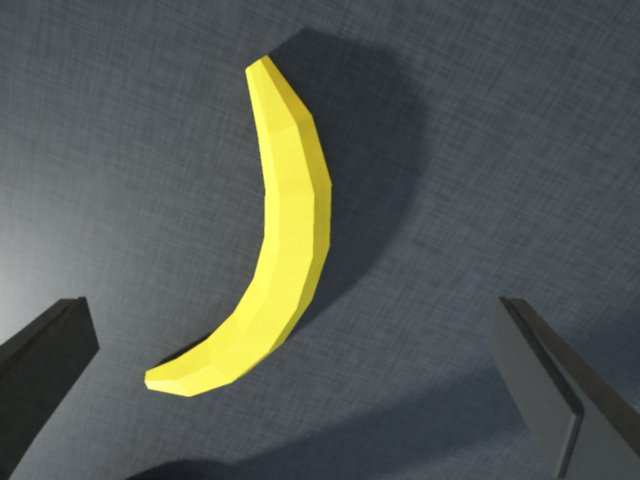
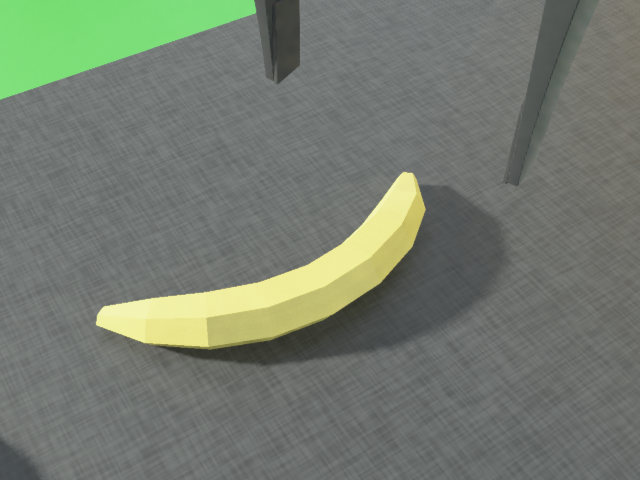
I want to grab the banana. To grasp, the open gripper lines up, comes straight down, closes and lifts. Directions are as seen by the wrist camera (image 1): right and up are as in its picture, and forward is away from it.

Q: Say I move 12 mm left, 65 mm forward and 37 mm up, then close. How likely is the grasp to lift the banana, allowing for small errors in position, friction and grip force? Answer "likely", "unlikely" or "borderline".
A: borderline
